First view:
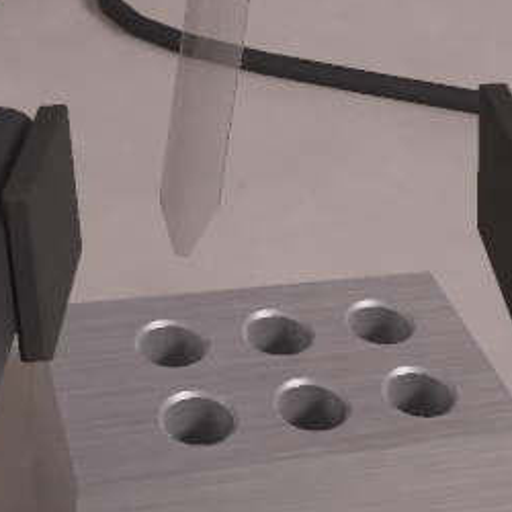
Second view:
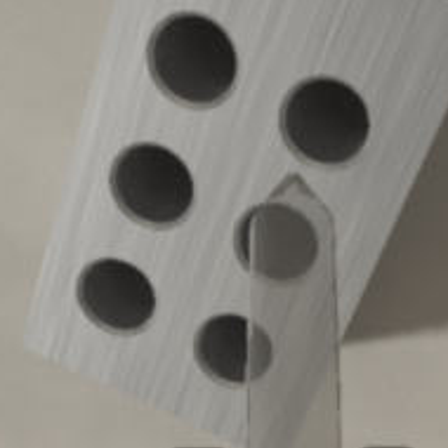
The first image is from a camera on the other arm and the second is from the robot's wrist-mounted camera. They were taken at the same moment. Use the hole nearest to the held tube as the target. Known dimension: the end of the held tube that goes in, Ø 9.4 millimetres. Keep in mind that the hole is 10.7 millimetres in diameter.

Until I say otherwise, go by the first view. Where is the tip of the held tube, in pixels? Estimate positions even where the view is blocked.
[181, 254]
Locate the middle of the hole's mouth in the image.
[172, 342]
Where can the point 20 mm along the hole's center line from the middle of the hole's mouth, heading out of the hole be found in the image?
[180, 239]
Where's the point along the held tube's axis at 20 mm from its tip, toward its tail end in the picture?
[199, 128]
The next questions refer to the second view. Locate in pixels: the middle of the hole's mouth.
[325, 124]
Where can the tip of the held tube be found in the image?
[292, 181]
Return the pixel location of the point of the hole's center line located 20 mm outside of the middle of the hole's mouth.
[285, 188]
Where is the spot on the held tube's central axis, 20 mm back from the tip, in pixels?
[293, 299]
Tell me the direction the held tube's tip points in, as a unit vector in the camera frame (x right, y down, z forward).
[0.00, -0.79, 0.62]
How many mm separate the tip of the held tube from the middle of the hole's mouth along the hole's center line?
17 mm
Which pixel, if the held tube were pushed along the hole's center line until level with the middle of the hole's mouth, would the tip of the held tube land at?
[326, 127]
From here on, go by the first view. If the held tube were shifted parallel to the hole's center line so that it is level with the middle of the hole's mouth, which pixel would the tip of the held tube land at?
[174, 341]
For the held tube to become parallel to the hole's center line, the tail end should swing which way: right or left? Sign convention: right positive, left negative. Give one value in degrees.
-3
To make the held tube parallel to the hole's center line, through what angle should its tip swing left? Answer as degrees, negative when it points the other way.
-3
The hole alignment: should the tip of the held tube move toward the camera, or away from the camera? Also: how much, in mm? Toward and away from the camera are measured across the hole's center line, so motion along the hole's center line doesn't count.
0 mm
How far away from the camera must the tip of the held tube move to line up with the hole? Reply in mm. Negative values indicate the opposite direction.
0
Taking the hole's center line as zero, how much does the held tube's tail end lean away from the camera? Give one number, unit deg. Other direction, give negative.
20
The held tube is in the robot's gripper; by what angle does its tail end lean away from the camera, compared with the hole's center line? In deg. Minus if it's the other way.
20
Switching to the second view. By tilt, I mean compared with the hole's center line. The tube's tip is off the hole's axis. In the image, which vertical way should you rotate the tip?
Down
